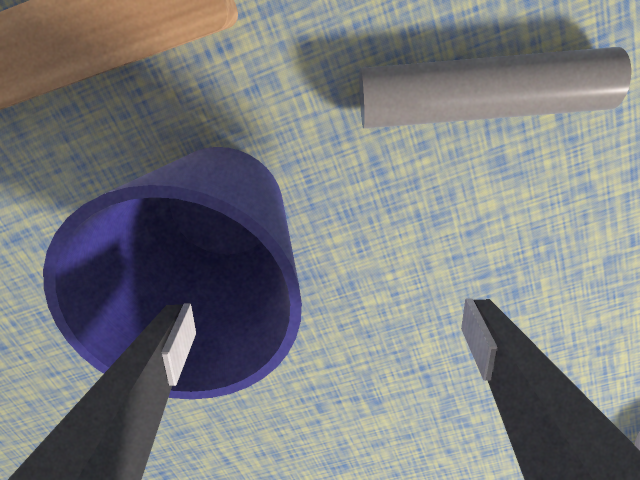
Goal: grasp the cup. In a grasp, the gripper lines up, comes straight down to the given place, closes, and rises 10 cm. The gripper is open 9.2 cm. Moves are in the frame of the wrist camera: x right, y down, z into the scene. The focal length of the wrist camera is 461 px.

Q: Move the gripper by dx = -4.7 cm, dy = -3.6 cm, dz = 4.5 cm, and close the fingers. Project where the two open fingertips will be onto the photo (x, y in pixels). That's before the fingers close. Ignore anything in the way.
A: (114, 220) and (323, 216)

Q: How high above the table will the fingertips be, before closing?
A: 1.0 cm

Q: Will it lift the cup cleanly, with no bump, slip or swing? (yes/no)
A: yes

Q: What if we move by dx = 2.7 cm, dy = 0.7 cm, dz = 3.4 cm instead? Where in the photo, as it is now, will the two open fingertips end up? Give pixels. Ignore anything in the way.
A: (280, 320) and (502, 316)

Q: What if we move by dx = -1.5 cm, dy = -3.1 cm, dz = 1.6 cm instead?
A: (164, 229) and (408, 224)

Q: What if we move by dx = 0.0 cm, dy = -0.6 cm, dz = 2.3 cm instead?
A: (209, 292) and (444, 287)
